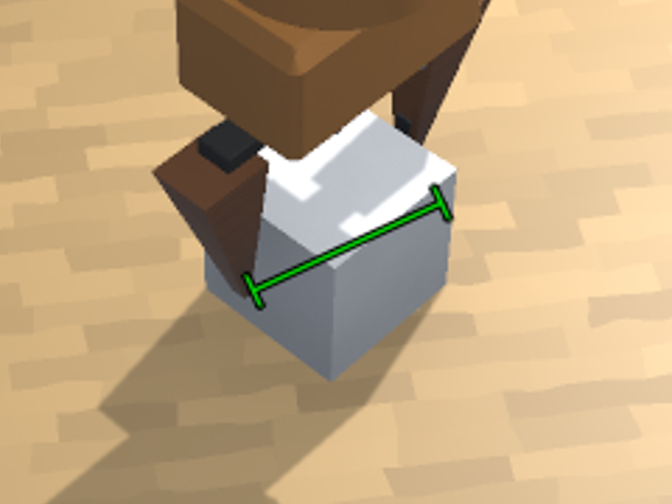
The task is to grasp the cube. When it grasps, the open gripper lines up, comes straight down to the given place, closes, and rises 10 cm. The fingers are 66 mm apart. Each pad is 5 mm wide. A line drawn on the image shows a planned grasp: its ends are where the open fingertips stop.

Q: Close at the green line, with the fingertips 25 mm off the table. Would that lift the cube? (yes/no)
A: yes
